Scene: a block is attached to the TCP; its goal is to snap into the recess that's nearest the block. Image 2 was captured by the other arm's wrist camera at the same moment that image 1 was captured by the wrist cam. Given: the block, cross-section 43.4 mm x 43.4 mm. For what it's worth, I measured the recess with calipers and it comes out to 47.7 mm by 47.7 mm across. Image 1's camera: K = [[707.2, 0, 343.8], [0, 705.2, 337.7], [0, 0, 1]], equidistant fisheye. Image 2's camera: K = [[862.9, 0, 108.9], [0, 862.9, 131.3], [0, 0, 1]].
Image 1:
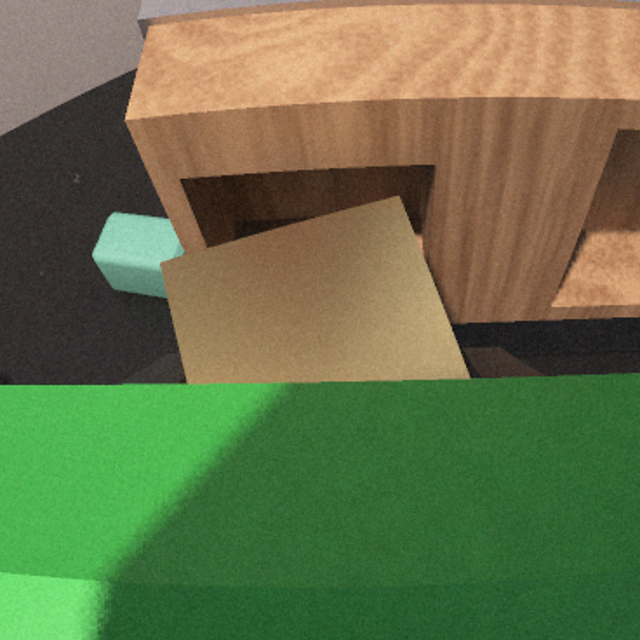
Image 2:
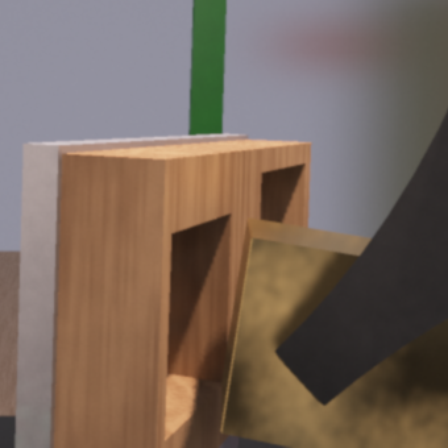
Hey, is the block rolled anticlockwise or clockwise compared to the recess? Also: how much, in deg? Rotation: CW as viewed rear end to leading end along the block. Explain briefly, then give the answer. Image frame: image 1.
Across its leading end, its midline runs from (185, 308) to (392, 249)
Matched to the recess, that would run from (186, 309) to (392, 247)
So it's rolled about 2° clockwise
Final answer: Clockwise, 2°
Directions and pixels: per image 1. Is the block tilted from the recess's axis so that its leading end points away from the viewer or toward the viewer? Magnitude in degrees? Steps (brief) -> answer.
If it were straight, the block would be seen about 59° from end-on
It's seen about 65° from end-on
Its rear end leans 65 - 59 = 6° away from the viewer, so its leading end points toward the viewer
Final answer: Toward, 6°
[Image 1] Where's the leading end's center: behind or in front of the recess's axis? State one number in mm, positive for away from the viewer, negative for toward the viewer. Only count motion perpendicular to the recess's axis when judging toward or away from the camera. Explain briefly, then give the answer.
Image 1: leading end at (289, 278), recess at (317, 241)
Image 2: leading end at (235, 314), recess at (201, 316)
Let g be the gap along the axis, d the offset away from image 1's camera, and s the offset to the right in image 1
s ≈ -5.6 mm
In image 1 it looks 7.3 mm out along the axis: 0.83 g + 0.56 d + 0.01 s = 7.3
In image 2 it looks -1.4 mm across the axis (down is positive): 0.99 d - 0.12 s = -1.4
Solving: g = 10.3 mm, d = -2.1 mm
Final answer: -2.1
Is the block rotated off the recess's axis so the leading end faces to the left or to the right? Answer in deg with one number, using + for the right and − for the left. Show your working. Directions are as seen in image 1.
Leading end at (289, 278)
20 mm back along its center line: (317, 369)
If it were straight, that would be at (286, 369)
The difference has a component of 30.7 px to the right
At about 5.29 px/mm, that's 30.7 / 5.29 = 5.8 mm
Its rear end leans asin(5.8 / 20) = 17° that way, so its leading end points to the left
Final answer: -17
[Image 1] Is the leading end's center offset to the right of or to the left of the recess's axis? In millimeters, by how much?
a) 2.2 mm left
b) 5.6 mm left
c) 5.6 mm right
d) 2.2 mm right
b
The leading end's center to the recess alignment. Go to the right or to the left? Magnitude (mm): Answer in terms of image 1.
Right, 5.6 mm
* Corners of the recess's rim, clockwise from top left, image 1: (179, 178), (436, 164), (426, 292), (229, 301)
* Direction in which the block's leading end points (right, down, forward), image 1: [-0.30, -0.90, 0.32]
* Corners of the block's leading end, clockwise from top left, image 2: (247, 217), (251, 237), (220, 433), (222, 376)
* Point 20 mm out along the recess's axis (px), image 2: (279, 326)
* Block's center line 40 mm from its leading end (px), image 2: (404, 345)
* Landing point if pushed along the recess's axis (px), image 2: (194, 309)
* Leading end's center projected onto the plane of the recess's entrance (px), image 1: (290, 235)
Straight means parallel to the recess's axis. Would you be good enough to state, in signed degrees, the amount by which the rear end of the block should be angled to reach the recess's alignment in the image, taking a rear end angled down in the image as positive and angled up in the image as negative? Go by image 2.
-3°
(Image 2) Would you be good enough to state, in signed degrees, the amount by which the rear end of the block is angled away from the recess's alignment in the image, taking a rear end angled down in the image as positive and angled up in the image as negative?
+3°
